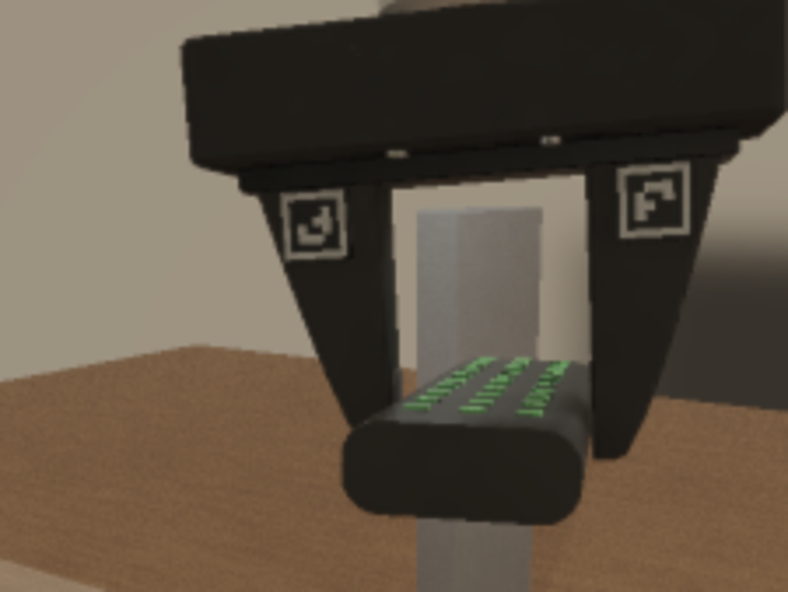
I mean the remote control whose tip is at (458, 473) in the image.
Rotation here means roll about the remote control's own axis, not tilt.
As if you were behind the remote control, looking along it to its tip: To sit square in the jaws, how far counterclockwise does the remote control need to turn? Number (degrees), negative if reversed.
-4.6
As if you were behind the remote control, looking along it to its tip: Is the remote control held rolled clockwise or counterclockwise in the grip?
counterclockwise
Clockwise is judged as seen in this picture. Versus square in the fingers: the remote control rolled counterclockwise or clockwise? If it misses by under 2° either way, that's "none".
clockwise
